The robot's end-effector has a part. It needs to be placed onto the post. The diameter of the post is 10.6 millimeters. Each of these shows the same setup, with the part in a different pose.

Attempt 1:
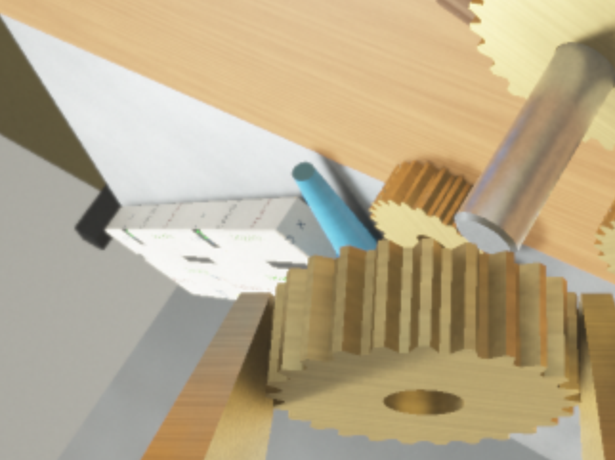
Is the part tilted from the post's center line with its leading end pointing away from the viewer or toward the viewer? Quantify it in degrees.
away, 10 degrees
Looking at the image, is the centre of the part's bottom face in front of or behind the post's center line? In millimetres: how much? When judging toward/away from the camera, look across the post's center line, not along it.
in front, 5.2 mm
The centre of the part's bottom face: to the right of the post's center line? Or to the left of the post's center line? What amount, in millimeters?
left, 1.7 mm
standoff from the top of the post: 15.2 mm

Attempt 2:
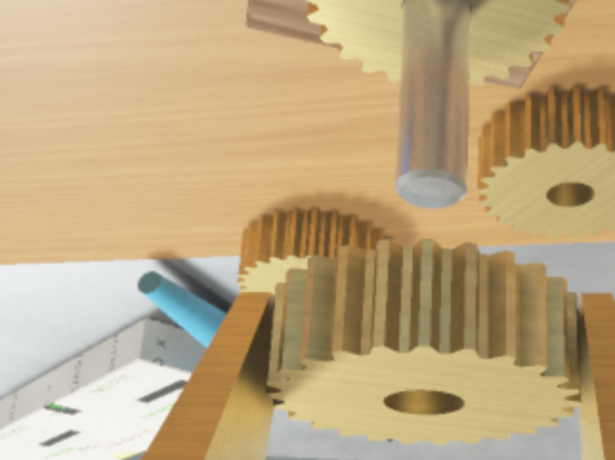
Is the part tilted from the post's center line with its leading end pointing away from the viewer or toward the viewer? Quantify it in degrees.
0 degrees
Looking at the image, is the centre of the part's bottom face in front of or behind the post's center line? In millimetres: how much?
0.0 mm
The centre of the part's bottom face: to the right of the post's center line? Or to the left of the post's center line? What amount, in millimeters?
0.0 mm
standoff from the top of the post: 18.3 mm

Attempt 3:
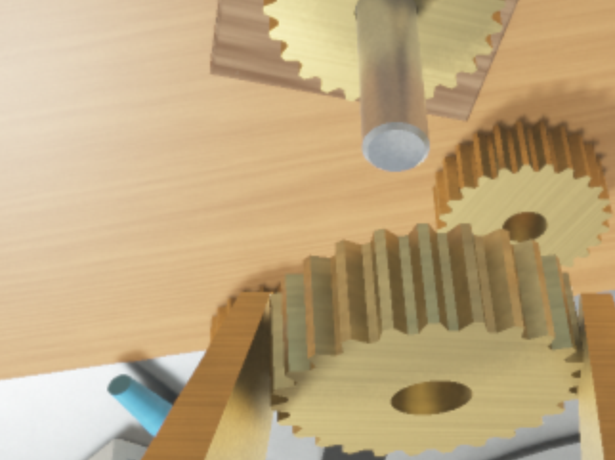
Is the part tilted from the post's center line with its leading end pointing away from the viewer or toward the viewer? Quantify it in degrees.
toward, 7 degrees
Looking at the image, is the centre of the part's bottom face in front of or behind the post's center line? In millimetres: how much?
behind, 0.2 mm
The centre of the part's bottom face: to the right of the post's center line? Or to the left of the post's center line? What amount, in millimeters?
right, 1.9 mm
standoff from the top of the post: 30.3 mm

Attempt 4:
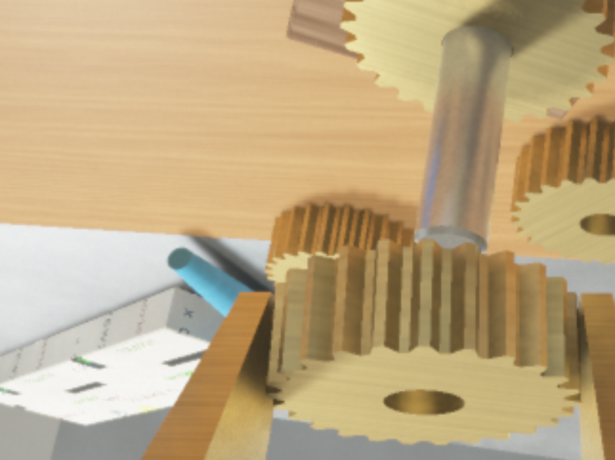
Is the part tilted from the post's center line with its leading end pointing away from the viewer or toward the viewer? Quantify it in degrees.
away, 3 degrees
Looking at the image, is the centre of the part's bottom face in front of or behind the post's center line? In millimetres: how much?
in front, 0.3 mm
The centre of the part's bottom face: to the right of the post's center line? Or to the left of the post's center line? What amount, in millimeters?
left, 2.0 mm
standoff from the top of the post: 9.8 mm

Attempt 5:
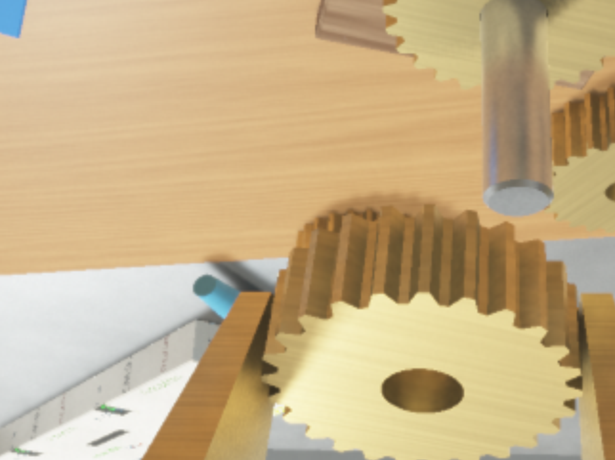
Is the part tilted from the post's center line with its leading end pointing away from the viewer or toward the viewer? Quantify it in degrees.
away, 15 degrees
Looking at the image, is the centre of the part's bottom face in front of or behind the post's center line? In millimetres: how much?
in front, 3.1 mm
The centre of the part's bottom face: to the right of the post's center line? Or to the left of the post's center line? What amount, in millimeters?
left, 13.1 mm
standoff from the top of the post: 18.3 mm

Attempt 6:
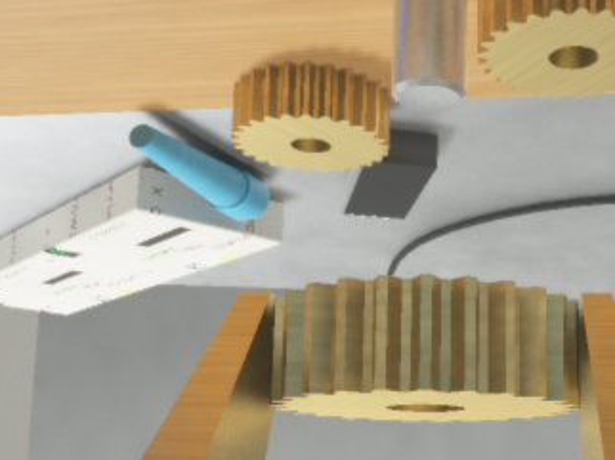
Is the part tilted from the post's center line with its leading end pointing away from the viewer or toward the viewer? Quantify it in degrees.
0 degrees
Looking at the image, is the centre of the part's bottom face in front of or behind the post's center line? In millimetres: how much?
behind, 2.2 mm
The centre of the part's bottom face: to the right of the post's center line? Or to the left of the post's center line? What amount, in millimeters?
right, 0.2 mm
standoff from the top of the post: 29.7 mm
